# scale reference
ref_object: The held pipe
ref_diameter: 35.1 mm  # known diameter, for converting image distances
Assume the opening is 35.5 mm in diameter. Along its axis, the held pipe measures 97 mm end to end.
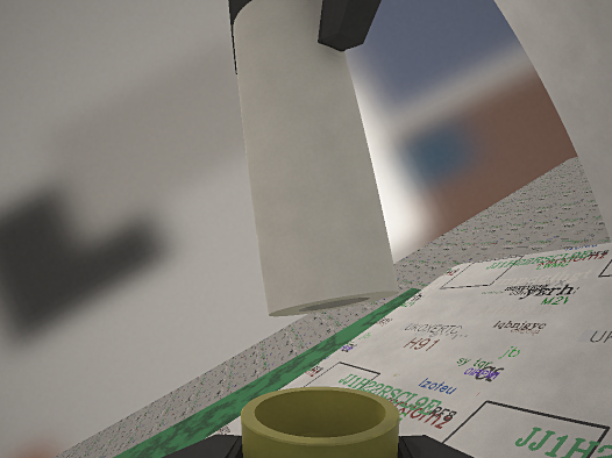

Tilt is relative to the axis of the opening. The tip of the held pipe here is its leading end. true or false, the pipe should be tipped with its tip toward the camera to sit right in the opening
false

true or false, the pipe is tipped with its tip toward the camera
true

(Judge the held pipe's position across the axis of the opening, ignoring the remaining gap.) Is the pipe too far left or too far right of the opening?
right

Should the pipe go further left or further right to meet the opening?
left

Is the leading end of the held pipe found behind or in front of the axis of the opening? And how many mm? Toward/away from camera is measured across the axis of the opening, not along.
Behind, 3 mm

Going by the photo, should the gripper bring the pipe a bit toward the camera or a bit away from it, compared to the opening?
A bit toward the camera, 3 mm.

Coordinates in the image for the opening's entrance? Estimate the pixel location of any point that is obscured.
[320, 410]

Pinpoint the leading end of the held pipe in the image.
[334, 304]

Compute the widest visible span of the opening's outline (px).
131 px

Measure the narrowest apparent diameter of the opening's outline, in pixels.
48 px

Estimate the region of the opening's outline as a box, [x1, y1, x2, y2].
[254, 389, 385, 437]

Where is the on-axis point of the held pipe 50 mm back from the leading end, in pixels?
[304, 136]

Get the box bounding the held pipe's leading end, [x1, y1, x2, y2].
[268, 290, 398, 316]

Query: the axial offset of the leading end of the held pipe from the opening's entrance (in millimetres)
29 mm

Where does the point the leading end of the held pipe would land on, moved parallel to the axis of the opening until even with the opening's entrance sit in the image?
[333, 406]
